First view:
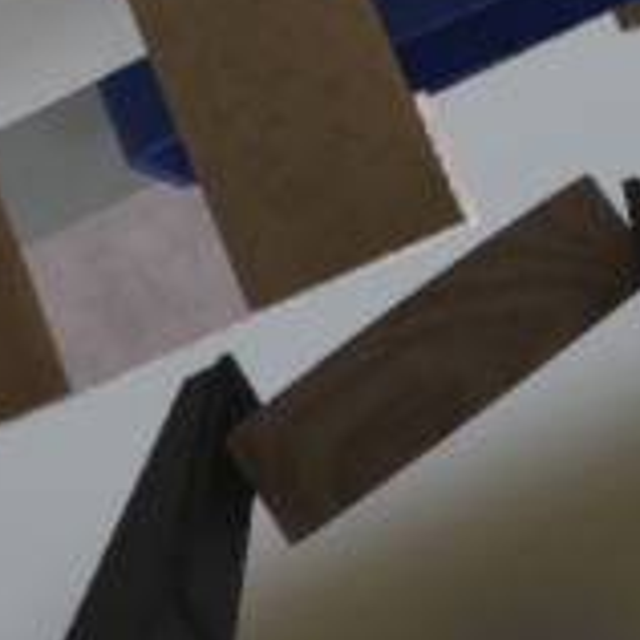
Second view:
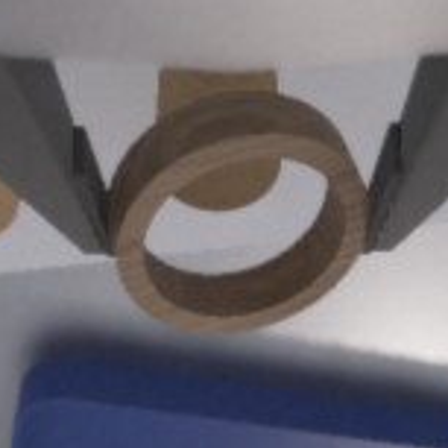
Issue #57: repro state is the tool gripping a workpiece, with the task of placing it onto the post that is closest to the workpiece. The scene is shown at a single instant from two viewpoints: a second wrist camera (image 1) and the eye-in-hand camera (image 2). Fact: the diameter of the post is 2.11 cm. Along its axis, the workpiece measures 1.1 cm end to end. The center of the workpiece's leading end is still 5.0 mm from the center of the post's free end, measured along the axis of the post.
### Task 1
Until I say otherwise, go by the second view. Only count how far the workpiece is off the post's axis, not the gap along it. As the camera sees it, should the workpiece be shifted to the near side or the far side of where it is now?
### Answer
the near side
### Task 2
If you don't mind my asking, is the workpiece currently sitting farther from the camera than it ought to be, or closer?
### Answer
farther
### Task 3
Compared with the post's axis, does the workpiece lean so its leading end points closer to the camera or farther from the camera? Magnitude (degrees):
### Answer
0.0°
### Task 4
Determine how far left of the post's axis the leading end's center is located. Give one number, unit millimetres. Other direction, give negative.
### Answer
-2.2
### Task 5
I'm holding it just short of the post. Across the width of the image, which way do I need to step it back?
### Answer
To the left.
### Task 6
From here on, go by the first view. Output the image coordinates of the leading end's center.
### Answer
(409, 305)
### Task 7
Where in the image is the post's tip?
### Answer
(357, 266)
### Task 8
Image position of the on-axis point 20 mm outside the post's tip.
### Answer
(446, 482)
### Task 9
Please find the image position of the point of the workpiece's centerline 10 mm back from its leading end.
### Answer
(474, 400)
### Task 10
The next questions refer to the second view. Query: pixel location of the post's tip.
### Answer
(217, 162)
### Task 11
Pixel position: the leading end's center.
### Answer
(230, 199)
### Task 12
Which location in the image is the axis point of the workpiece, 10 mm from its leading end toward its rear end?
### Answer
(244, 241)
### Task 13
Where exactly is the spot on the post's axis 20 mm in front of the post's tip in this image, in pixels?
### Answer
(216, 247)
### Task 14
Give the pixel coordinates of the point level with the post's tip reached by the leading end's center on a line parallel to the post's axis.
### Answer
(230, 179)
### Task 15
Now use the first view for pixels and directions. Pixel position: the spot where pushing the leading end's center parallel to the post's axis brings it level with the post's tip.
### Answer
(387, 253)
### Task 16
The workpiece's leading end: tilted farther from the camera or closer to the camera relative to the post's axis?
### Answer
Farther
